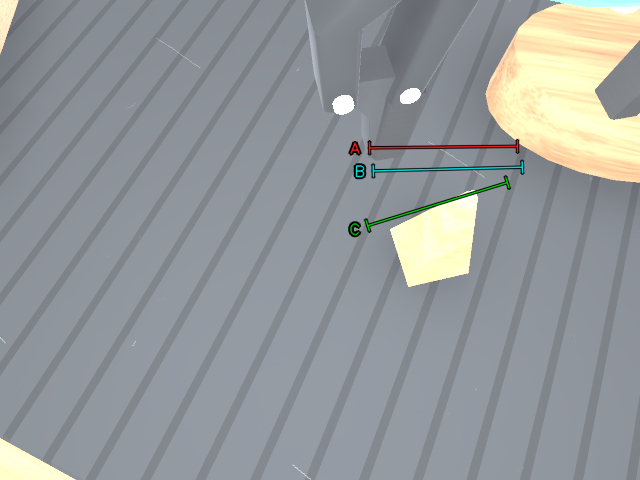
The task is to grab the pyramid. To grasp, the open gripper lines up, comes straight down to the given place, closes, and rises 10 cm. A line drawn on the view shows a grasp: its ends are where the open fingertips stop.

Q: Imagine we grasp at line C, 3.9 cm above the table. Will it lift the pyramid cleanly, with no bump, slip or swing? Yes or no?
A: Yes
